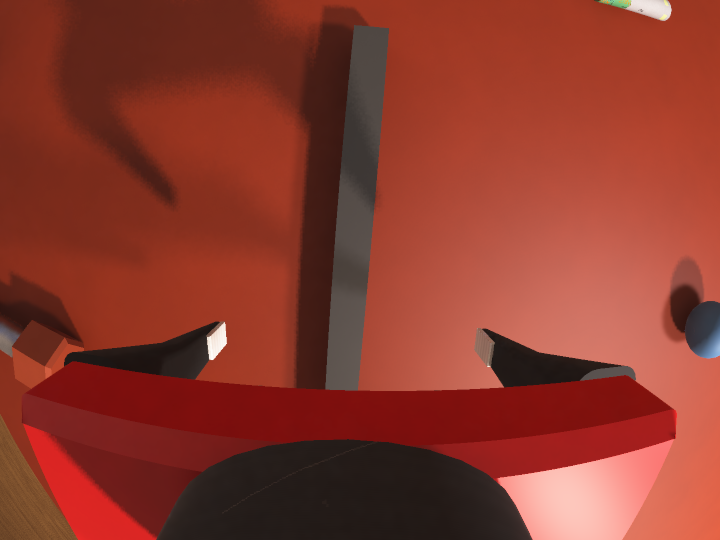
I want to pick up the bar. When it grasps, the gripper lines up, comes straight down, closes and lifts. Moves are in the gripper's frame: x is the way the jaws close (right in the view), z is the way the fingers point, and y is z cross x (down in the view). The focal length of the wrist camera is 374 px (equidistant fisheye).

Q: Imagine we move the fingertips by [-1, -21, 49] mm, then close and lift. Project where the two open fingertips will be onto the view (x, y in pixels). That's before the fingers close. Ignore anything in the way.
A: [251, 261] and [448, 266]

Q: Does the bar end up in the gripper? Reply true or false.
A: true

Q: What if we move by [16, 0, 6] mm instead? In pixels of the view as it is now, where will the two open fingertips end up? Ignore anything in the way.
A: [267, 329] and [505, 333]

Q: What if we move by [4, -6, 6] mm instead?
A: [239, 313] and [482, 319]
